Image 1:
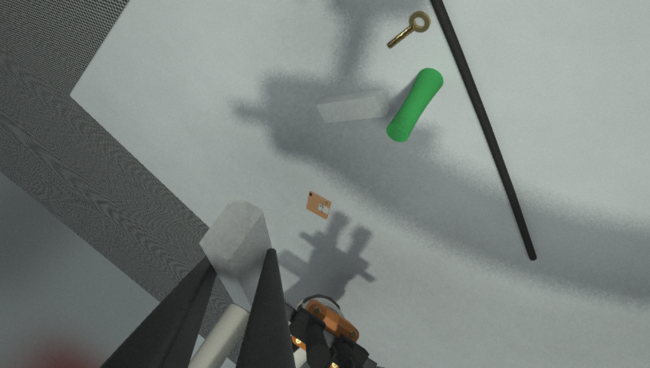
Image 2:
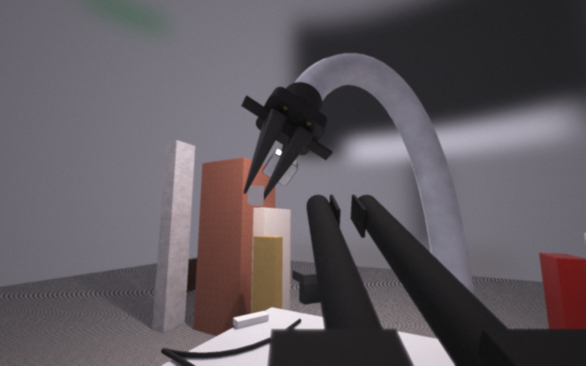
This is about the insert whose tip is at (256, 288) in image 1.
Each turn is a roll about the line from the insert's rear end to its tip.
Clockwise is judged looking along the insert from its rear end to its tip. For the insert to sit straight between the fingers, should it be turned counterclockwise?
Yes
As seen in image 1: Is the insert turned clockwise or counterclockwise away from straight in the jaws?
Clockwise
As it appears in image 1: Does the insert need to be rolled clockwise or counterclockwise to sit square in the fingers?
Counterclockwise
